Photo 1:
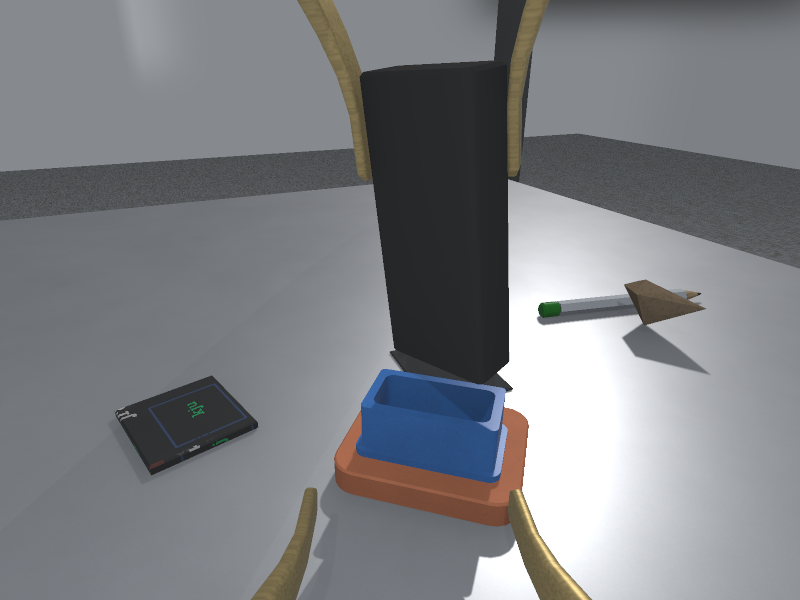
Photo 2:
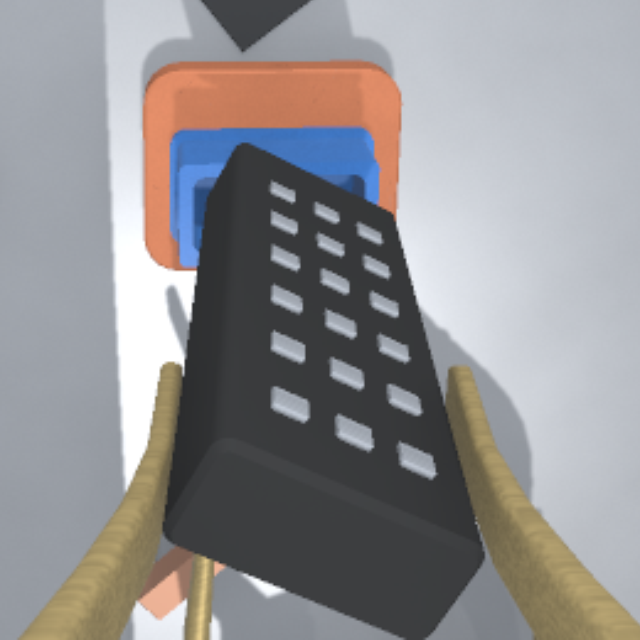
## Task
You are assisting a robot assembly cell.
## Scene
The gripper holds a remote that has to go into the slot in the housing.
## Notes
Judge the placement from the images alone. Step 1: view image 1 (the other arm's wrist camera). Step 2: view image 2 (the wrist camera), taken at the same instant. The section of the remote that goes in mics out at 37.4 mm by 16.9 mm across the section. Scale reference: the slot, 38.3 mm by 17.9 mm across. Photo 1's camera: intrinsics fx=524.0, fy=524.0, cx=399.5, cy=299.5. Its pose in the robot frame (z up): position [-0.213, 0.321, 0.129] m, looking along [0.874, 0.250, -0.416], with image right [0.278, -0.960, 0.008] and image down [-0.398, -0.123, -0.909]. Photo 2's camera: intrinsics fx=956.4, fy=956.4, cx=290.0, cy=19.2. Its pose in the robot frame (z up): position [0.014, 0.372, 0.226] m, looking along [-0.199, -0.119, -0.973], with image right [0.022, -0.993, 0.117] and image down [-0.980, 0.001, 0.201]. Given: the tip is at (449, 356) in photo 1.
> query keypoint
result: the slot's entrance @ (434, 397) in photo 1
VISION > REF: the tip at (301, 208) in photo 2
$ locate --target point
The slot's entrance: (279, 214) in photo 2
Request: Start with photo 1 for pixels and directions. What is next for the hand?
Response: Tilt the remote's tail end 6 deg right and 3 deg away from the camera, pivoting on its tip. Turn it 27 deg counterclockwise, as seen from its tail end. Move the remote 4 mm left and 6 mm toward the camera. Then guide it straight in.

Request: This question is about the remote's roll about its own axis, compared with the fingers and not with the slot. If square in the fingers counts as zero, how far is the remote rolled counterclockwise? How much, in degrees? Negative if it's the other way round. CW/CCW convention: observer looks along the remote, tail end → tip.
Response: -27
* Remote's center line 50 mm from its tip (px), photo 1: (439, 210)
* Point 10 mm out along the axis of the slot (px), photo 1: (436, 371)
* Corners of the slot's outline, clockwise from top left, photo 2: (193, 177), (366, 174), (363, 249), (192, 254)
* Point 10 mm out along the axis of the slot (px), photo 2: (284, 232)
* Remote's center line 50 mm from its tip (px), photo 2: (311, 356)
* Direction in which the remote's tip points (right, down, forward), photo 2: [-0.02, -0.28, 0.96]
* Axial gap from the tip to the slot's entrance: 13 mm
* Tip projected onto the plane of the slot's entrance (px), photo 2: (293, 186)
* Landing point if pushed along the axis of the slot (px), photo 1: (447, 387)
